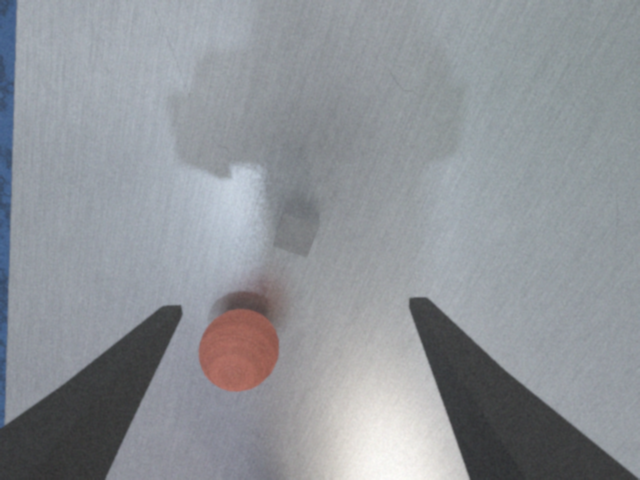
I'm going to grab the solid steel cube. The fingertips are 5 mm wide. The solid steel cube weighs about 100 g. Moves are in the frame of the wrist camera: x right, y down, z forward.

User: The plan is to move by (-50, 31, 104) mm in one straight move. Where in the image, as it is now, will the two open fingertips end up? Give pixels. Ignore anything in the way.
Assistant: (169, 325) and (296, 320)

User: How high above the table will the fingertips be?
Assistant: 30 mm

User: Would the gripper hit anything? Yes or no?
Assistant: No

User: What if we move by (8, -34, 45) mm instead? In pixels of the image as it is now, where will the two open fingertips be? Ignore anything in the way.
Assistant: (233, 223) and (402, 218)

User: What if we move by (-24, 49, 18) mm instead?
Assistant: (143, 413) and (343, 407)

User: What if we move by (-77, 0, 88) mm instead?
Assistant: (114, 281) and (251, 277)

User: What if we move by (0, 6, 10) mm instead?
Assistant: (191, 319) and (402, 312)
